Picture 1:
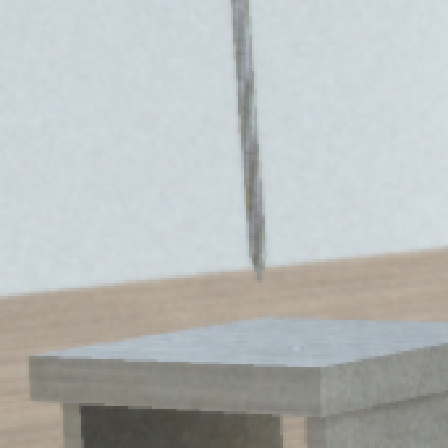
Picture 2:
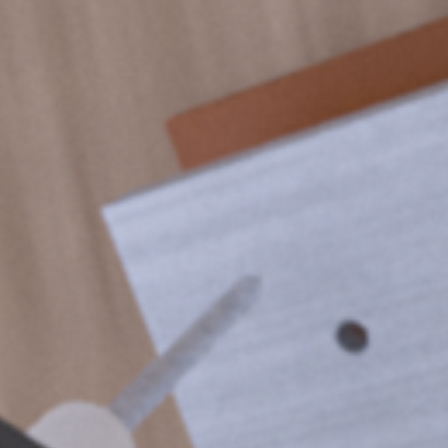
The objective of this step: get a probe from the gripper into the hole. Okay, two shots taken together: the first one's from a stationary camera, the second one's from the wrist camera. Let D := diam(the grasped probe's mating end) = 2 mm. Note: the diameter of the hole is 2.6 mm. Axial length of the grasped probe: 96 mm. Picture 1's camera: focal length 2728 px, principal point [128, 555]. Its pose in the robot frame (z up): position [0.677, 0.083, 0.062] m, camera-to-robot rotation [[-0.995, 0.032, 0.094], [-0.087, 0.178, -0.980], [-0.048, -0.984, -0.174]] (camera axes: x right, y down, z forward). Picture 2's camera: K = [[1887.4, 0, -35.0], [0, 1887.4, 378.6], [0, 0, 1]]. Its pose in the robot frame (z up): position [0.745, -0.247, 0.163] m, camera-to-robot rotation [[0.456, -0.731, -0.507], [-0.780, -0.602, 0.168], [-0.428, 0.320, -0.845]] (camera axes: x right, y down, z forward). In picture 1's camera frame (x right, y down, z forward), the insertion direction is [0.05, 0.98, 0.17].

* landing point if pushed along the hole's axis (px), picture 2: [293, 246]
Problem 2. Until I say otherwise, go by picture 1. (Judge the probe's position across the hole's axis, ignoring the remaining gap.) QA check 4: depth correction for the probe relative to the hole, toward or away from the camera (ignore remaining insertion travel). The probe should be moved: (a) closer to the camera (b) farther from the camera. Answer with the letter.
b
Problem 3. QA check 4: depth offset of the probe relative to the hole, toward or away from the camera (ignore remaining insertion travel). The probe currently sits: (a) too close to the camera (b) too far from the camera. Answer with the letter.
a
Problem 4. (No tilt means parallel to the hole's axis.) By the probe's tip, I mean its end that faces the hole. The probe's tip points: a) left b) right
b
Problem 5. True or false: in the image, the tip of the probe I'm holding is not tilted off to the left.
True
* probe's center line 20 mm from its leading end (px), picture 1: [247, 109]
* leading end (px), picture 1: [260, 282]
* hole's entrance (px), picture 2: [351, 338]
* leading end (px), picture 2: [259, 278]
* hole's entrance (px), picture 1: [292, 348]
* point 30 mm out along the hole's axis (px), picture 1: [282, 95]
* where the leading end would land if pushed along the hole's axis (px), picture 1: [262, 356]
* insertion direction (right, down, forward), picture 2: [0.43, -0.32, 0.85]
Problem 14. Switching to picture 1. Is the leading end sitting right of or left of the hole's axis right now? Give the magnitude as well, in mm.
left, 3.5 mm
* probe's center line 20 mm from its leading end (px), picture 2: [176, 361]
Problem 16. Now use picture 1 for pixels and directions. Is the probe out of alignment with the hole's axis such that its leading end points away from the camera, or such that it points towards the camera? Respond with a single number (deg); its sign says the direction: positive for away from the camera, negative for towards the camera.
-1
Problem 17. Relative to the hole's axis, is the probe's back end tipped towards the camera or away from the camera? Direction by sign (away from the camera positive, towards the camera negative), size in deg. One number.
1
